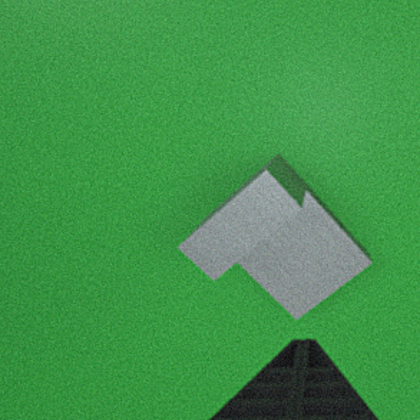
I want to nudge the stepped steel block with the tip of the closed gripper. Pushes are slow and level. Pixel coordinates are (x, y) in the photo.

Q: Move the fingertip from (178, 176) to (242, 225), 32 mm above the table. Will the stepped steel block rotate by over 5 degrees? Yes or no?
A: No
